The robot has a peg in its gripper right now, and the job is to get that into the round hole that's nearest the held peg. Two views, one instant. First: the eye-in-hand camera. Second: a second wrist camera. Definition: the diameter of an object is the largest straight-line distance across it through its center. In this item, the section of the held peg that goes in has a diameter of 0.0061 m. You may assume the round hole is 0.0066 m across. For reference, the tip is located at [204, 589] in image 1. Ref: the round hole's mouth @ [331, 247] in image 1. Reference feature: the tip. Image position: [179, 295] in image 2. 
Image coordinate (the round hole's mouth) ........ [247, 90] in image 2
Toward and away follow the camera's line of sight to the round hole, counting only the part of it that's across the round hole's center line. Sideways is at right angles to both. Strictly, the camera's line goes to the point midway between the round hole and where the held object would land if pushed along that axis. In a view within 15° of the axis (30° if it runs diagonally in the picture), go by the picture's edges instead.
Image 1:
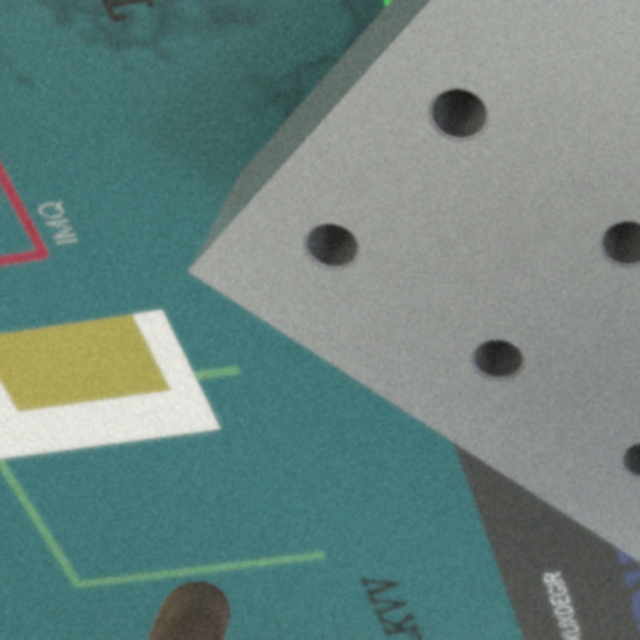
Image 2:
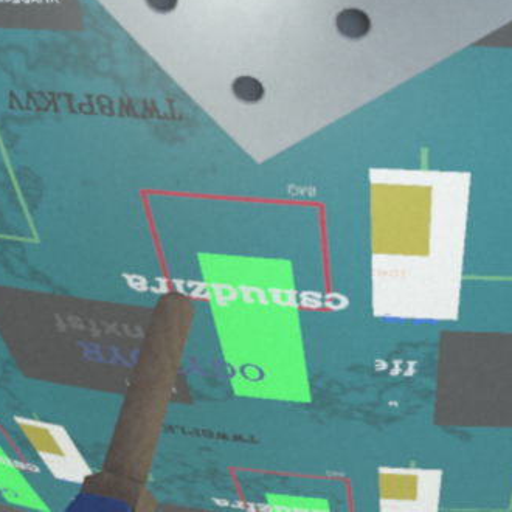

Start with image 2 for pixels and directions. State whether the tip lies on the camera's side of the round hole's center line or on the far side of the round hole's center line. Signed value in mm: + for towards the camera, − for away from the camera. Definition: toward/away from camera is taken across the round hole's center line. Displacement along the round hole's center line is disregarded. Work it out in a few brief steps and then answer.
Image 2: tip at [179, 295], round hole at [247, 90]
Image 1: tip at [204, 589], round hole at [331, 247]
Let g be the gap along the axis, d the offset away from image 2's camera, and s the offset to the right in image 2
s ≈ 0.6 mm
In image 2 it looks 33.7 mm out along the axis: 0.62 g + 0.79 d = 33.7
In image 1 it looks 0.1 mm across the axis (right is positive): -0.98 d + 0.21 s = 0.1
Solving: g = 54.3 mm, d = 0.0 mm
So: 0.0
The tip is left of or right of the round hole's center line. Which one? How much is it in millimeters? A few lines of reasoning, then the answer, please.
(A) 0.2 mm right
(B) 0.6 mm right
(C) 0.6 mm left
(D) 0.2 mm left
Tip at [179, 295], round hole at [247, 90]
Gap along the axis ≈ 54.4 mm
Pushed straight in, it lands at [250, 91]
Its miss has a component of 3.0 px right
Scale that way ≈ 4.84 px/mm
Offset = 3.0 / 4.84 = 0.6 mm
So: B
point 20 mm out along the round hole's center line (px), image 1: [294, 346]
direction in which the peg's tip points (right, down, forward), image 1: [0.02, -0.54, 0.84]
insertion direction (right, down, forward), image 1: [0.02, -0.54, 0.84]
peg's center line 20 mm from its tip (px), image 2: [145, 403]
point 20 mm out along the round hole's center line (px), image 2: [224, 152]
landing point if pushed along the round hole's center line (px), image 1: [331, 250]
